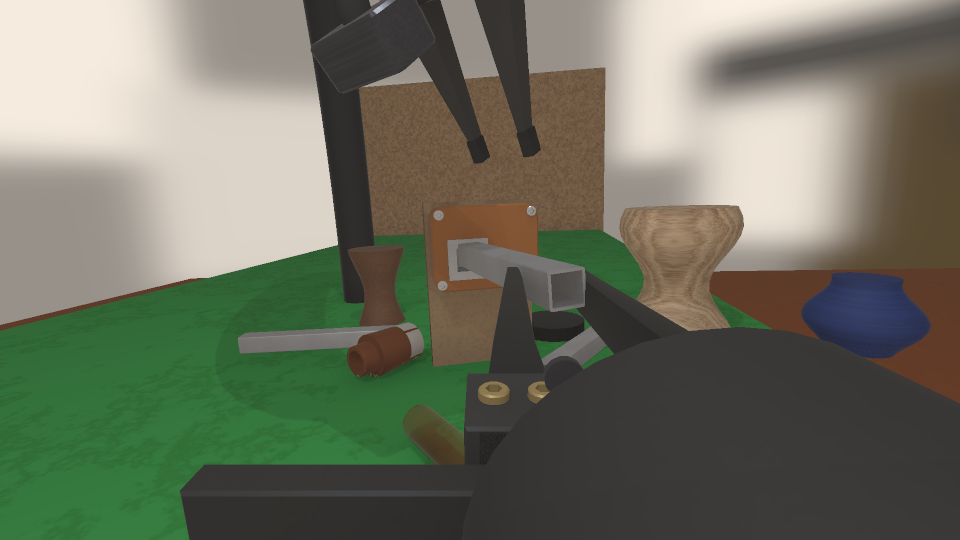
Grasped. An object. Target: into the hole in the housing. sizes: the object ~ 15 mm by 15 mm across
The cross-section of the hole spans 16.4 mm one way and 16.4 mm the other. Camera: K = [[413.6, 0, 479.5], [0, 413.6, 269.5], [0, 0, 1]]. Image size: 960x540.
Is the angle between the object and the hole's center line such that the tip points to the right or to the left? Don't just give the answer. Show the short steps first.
Tip at [469, 253]
50 mm back along its center line: [492, 262]
If it were straight, that would be at [484, 265]
The difference has a component of 7.9 px to the right
At about 1.74 px/mm, that's 7.9 / 1.74 = 4.5 mm
Its back end leans asin(4.5 / 50) = 5° that way, so its tip points to the left
Answer: left
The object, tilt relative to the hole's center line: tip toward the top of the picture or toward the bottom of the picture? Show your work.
Tip at [469, 253]
50 mm back along its center line: [492, 262]
If it were straight, that would be at [484, 265]
The difference has a component of 2.7 px toward the top of the picture
At about 1.76 px/mm, that's 2.7 / 1.76 = 1.5 mm
Its back end leans asin(1.5 / 50) = 2° that way, so its tip points toward the bottom of the picture
Answer: down
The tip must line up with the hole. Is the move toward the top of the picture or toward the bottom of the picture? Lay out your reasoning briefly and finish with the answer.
Tip at [469, 253], hole at [468, 259]
Gap along the axis ≈ 4.2 mm
Pushed straight in, it lands at [468, 253]
Its miss has a component of 6.3 px toward the top of the picture
Scale that way ≈ 1.44 px/mm
Offset = 6.3 / 1.44 = 4.4 mm
Answer: down
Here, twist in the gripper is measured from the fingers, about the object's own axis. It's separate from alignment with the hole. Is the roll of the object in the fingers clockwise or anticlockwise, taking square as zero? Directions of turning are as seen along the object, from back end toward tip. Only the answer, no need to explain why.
anticlockwise
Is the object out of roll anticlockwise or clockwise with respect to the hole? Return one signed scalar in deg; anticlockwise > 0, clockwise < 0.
3
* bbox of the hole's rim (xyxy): [456, 246, 480, 272]
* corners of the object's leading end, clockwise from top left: [457, 244], [479, 241], [481, 263], [459, 266]
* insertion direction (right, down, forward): [-0.20, -0.16, 0.97]
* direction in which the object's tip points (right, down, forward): [-0.28, -0.13, 0.95]
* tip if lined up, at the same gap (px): [469, 260]
